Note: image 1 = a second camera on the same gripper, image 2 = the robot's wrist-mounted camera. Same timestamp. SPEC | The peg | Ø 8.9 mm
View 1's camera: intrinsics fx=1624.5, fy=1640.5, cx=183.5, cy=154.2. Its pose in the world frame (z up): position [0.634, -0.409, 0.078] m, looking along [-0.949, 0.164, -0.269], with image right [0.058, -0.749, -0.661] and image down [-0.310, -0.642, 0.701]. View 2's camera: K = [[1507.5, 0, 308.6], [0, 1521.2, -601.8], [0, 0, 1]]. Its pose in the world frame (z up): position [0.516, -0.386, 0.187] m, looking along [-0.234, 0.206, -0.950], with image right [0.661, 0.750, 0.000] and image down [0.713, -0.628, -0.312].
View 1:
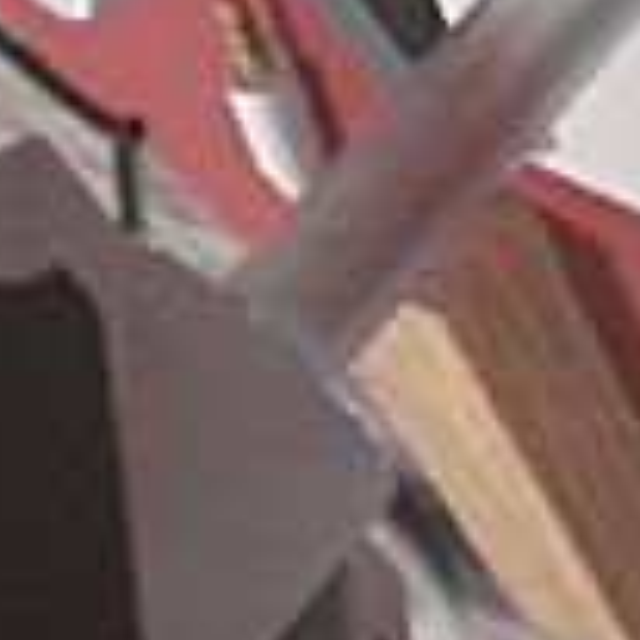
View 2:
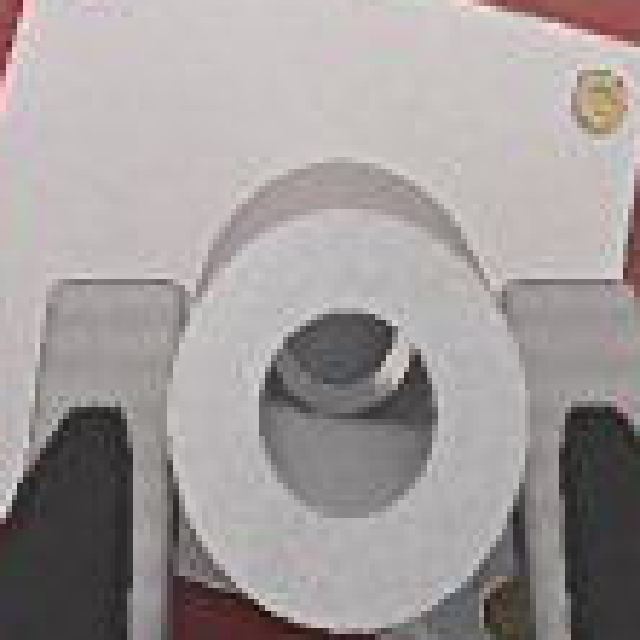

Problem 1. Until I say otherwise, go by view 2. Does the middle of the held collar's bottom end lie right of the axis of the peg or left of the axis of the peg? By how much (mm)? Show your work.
Leading end at [341, 327], peg at [339, 318]
Gap along the axis ≈ 2.8 mm
Pushed straight on, it lands at [340, 317]
Its miss has a component of 0.8 px right
Scale that way ≈ 13.03 px/mm
Offset = 0.8 / 13.03 = 0.1 mm
=> right, 0.1 mm
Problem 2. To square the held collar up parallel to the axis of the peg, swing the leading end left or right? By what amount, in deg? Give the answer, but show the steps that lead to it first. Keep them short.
Leading end at [341, 327]
20 mm back along its center line: [347, 411]
If it were straight, that would be at [347, 413]
The difference has a component of 0.1 px right
At about 16.03 px/mm, that's 0.1 / 16.03 = 0.0 mm
Its back end leans asin(0.0 / 20) = 0° that way
=> 0 deg
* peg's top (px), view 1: [281, 329]
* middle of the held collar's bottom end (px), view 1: [248, 363]
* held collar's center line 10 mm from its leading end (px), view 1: [134, 493]
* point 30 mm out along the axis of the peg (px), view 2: [349, 455]
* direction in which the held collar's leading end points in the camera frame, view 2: [0.00, 0.32, 0.95]
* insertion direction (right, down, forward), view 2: [0.00, 0.31, 0.95]
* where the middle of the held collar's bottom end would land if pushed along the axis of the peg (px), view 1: [279, 328]
